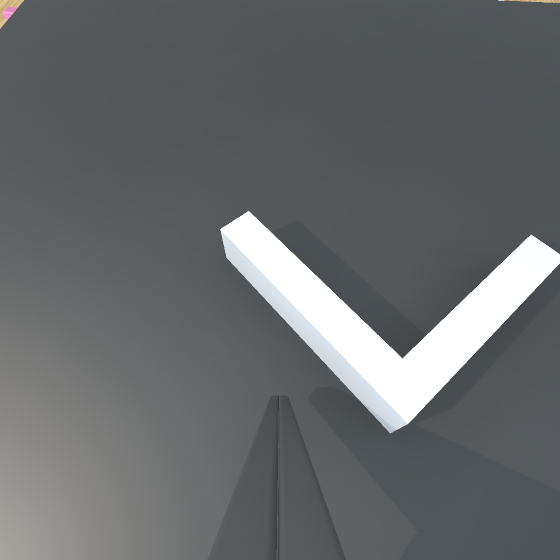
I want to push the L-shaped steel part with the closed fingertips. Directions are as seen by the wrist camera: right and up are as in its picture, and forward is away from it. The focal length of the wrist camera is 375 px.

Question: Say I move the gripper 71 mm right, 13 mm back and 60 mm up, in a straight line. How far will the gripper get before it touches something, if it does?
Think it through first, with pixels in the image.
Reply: Path of the gripper's tip: [279, 399] to [460, 256]
Height above the table: 18 mm to 60 mm
Nothing is in the way.
Answer: All the way
